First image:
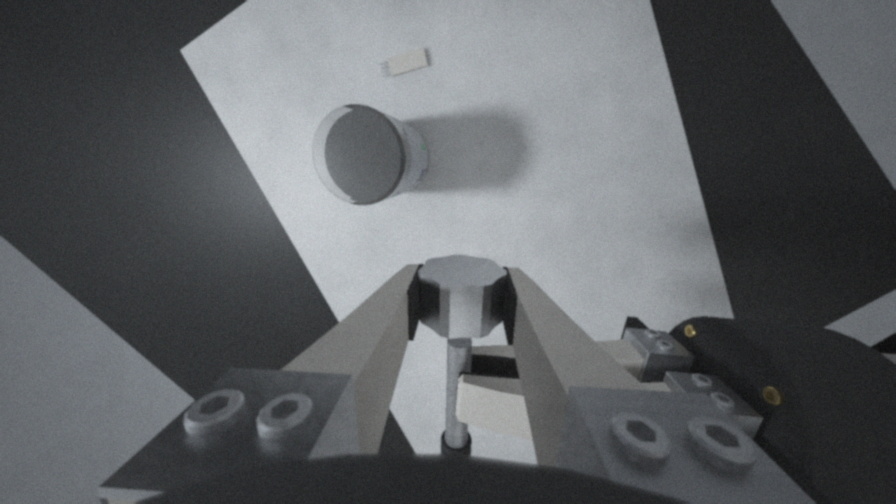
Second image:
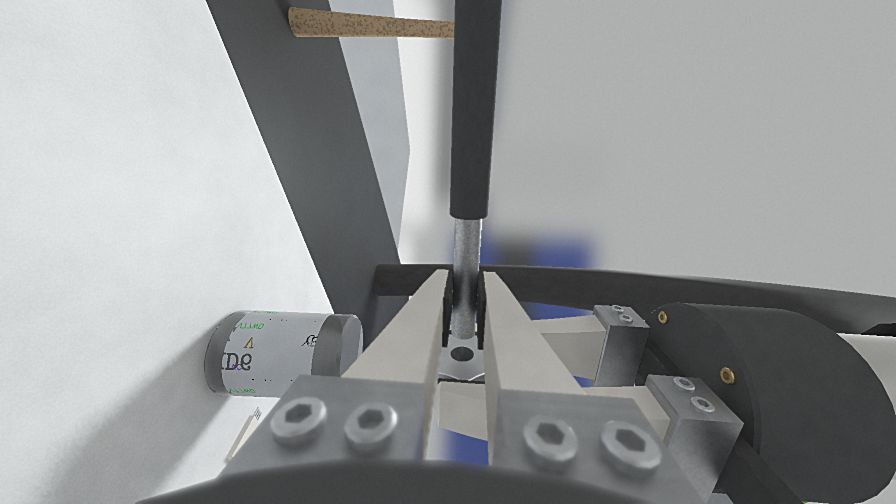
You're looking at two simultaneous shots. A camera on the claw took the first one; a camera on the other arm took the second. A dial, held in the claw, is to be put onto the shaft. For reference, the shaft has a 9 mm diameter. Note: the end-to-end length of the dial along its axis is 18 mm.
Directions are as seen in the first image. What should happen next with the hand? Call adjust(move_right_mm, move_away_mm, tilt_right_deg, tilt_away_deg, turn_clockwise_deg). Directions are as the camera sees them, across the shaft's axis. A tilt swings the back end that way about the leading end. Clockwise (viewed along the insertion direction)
adjust(0.0, 0.0, 0, 1, 0)
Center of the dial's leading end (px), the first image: (460, 316)
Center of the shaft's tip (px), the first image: (459, 340)
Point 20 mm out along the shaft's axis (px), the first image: (461, 289)
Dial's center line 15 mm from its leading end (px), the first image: (462, 276)
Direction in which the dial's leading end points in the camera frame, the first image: [-0.02, 0.95, 0.32]
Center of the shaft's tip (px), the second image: (463, 332)
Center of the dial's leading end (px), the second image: (462, 353)
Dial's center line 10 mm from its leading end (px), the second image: (461, 374)
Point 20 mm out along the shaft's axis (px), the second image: (461, 375)
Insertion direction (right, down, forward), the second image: [0.02, -0.94, -0.33]
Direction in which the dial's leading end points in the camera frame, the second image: [0.01, -0.95, -0.33]
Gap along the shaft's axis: 9.8 mm
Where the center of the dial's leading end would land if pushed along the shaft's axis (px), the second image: (463, 332)
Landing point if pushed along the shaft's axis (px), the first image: (459, 340)
